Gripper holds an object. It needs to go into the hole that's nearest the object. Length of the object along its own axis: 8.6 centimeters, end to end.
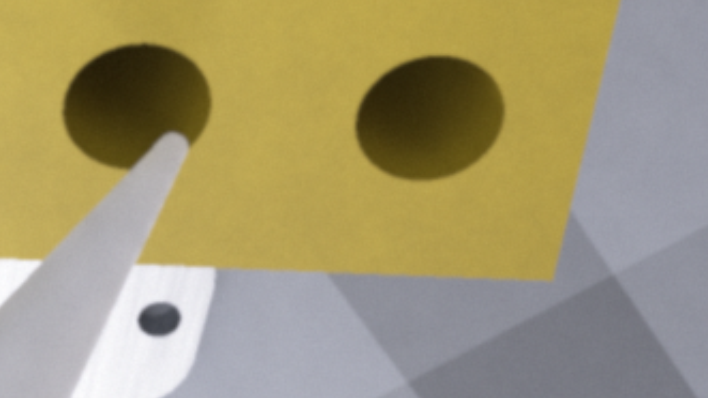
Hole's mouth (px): (136, 107)
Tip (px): (174, 145)
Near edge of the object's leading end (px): (172, 132)
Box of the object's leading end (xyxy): [161, 132, 188, 157]
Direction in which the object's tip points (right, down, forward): [0.45, -0.40, 0.80]
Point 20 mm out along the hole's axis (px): (182, 288)
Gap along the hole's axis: 4.7 mm
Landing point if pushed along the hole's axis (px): (164, 106)
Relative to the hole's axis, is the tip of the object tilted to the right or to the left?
Right
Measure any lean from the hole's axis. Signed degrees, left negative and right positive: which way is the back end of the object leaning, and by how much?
-25°
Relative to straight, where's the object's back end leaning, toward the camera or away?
It's leaning toward the camera.
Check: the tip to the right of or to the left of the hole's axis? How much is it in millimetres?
1.8 mm right
